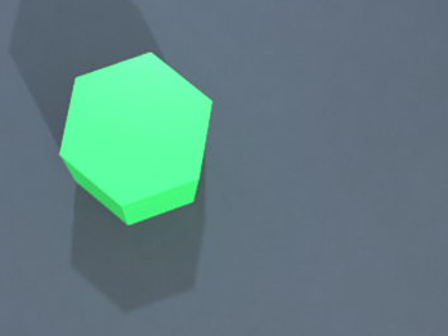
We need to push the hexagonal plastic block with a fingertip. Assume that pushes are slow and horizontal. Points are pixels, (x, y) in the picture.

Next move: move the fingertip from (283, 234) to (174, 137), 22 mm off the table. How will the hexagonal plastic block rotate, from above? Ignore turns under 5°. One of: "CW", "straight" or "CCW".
CCW
